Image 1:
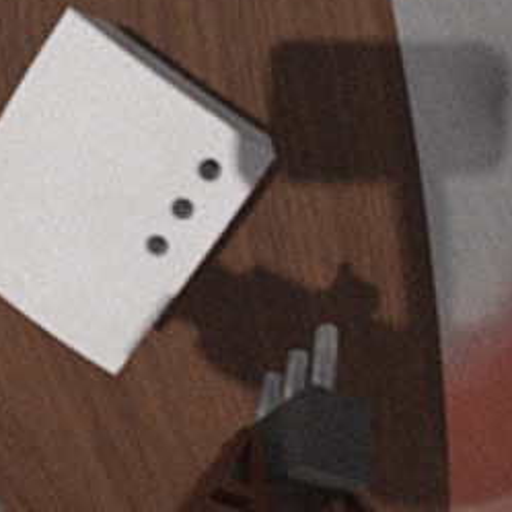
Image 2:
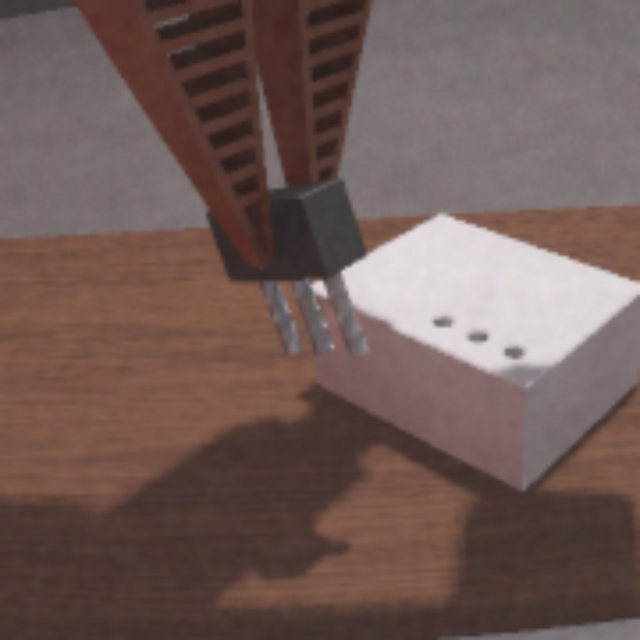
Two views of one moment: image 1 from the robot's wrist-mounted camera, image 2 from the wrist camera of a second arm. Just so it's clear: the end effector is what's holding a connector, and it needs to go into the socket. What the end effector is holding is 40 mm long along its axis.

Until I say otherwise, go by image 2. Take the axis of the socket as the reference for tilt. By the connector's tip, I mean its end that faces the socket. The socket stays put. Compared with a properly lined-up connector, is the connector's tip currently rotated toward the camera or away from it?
The tip is rotated 14° toward the camera.

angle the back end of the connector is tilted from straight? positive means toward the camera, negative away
-14°

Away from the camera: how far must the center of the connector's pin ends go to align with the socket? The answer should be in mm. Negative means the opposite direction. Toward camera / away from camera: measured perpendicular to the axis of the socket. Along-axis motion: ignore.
20

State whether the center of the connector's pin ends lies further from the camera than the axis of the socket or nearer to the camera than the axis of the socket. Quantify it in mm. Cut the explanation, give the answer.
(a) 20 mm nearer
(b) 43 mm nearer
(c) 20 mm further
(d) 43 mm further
a

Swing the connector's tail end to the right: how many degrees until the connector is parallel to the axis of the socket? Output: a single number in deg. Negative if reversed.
15

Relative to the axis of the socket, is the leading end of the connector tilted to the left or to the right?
Right

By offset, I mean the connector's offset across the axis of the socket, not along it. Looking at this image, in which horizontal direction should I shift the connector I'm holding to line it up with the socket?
To the right.

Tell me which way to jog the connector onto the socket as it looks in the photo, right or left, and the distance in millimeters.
Right, 39 millimeters
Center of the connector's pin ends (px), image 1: (298, 356)
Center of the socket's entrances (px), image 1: (182, 209)
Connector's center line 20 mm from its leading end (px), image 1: (288, 423)
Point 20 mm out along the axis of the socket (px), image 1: (169, 237)
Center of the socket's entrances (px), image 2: (477, 335)
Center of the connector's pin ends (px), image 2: (325, 351)
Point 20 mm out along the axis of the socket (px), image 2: (477, 270)
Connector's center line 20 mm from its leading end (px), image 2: (297, 275)
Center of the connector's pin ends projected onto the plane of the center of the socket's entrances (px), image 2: (329, 389)
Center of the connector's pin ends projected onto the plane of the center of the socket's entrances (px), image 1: (294, 333)

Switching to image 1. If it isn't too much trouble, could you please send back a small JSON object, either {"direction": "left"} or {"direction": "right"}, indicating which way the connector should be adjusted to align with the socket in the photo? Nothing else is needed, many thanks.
{"direction": "left"}
